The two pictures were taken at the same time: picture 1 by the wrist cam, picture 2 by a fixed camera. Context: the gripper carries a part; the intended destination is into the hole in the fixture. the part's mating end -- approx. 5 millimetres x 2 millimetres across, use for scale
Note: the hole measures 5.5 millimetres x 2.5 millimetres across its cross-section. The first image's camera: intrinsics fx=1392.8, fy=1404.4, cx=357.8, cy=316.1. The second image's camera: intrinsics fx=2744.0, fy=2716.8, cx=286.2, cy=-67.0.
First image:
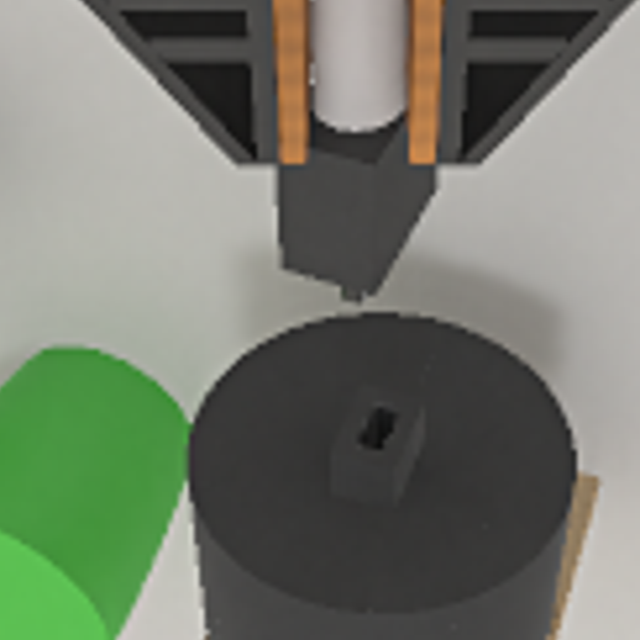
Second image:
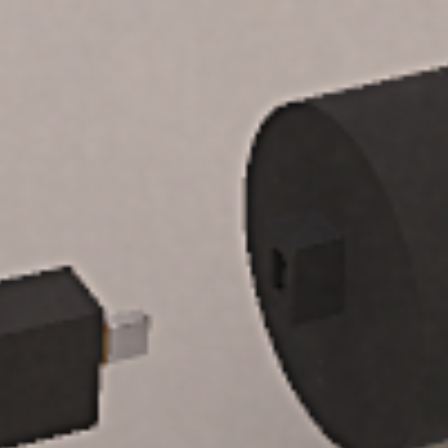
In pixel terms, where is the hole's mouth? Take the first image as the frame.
(378, 426)

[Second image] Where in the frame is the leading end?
(144, 331)

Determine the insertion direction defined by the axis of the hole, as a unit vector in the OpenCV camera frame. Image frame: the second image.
[0.88, -0.18, 0.44]

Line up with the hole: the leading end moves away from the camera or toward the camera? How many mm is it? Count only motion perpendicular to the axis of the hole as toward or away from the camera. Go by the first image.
toward, 1.9 mm

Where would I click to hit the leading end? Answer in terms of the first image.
(361, 285)

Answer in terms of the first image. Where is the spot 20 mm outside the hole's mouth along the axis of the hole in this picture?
(381, 276)

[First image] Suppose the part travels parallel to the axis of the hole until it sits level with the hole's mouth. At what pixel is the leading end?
(360, 411)

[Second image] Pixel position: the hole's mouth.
(278, 273)

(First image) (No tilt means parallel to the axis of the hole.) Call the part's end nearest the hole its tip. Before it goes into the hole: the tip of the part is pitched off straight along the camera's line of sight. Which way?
Away from the lens

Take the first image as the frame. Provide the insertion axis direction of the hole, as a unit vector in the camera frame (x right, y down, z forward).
[0.00, 0.72, 0.69]

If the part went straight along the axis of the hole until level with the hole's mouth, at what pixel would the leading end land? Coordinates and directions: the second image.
(288, 293)

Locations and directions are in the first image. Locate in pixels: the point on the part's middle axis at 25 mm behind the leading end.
(359, 58)

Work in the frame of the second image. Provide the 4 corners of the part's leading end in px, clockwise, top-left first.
(141, 307), (150, 317), (147, 356), (138, 345)

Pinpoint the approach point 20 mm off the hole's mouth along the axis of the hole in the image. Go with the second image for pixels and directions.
(110, 317)

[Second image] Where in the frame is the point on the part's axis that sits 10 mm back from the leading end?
(57, 352)

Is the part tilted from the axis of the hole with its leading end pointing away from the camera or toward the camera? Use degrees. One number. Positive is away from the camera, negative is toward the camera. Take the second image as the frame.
1

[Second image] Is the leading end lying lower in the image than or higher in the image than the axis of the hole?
lower

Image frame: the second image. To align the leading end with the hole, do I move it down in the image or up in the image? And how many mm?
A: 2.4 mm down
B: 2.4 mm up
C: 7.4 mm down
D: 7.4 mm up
B
